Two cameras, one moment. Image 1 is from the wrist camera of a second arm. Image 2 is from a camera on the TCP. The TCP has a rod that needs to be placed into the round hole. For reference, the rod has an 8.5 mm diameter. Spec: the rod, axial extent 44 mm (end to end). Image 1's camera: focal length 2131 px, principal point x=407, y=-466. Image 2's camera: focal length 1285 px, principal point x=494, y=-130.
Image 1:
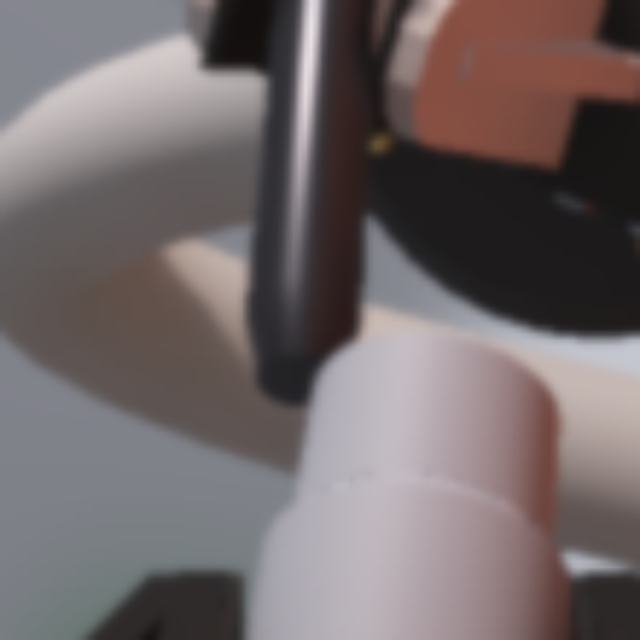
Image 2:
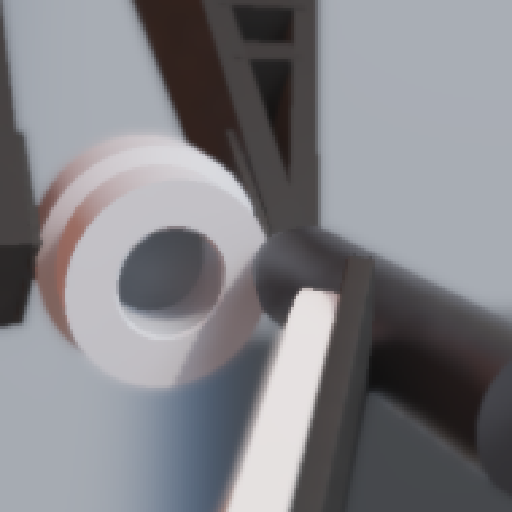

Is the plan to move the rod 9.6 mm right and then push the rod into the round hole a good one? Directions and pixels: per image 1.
Not yet. Tilt the rod's tail end 6 degrees right, pivoting on its tip. Then make that move, and guide it straight in.
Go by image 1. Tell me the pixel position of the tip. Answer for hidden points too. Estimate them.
x=299, y=380
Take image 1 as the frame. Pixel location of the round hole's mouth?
x=436, y=411
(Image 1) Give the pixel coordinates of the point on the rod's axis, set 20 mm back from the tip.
x=315, y=154
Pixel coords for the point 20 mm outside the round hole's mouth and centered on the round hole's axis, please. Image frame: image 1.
x=464, y=180
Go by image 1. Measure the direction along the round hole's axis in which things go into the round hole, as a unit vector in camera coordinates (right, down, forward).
[-0.12, 0.54, -0.84]
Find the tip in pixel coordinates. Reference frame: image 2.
x=285, y=265
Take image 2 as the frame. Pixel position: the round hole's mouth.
x=171, y=282
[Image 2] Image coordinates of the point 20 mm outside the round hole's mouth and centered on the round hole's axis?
x=216, y=343
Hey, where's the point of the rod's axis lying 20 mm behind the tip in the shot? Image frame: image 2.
x=377, y=321
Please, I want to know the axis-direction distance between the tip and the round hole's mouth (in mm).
0.4
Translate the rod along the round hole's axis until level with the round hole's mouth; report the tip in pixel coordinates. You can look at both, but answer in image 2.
x=284, y=264
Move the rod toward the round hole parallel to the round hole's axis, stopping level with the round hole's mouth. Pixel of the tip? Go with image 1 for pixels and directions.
x=298, y=386
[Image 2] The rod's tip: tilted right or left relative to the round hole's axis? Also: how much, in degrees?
6 degrees left
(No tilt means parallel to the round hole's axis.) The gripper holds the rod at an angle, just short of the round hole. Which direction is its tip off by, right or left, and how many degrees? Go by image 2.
Left, 6 degrees
